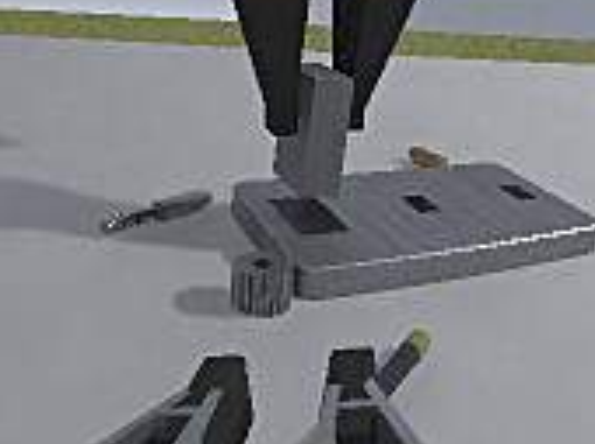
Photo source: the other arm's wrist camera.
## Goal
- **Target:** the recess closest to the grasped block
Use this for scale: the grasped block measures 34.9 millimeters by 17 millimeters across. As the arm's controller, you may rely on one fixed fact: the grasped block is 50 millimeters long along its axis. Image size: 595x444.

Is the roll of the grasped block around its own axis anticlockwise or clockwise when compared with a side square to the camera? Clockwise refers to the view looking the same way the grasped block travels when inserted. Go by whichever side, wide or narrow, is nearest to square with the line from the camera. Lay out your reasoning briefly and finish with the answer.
Across its leading end, its midline runs from (285, 184) to (322, 184)
Square to the camera, that would run from (284, 182) to (324, 187)
So it's rolled about 23° anticlockwise
Final answer: Anticlockwise
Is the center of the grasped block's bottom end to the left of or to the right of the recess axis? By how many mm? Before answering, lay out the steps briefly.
Leading end at (304, 184), recess at (308, 214)
Gap along the axis ≈ 11.5 mm
Pushed straight in, it lands at (302, 209)
Its miss has a component of 5.7 px to the left
Scale that way ≈ 2.32 px/mm
Offset = 5.7 / 2.32 = 2.5 mm
Final answer: Left, 2.5 mm
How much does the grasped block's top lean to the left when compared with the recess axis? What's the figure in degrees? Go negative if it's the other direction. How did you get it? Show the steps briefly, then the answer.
Leading end at (304, 184)
50 mm back along its center line: (318, 71)
If it were straight, that would be at (312, 71)
The difference has a component of 6.0 px to the right
At about 2.4 px/mm, that's 6.0 / 2.4 = 2.5 mm
Its top leans asin(2.5 / 50) = 3° that way, so its leading end points to the left
Final answer: -3
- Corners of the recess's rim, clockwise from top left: (267, 199), (314, 195), (351, 231), (300, 236)
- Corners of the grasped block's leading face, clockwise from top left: (272, 172), (307, 172), (338, 197), (300, 198)
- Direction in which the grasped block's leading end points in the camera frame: [-0.12, 0.99, 0.11]
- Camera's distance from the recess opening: 33.8 cm
